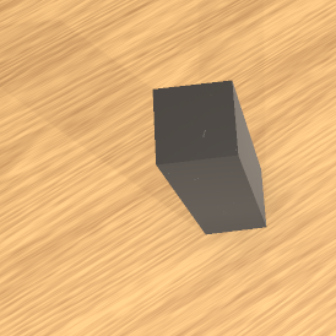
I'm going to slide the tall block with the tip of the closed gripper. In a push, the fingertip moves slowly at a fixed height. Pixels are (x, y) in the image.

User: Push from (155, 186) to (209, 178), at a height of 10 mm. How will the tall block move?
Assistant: It slides, and turns clockwise by about 20° (seen from above).
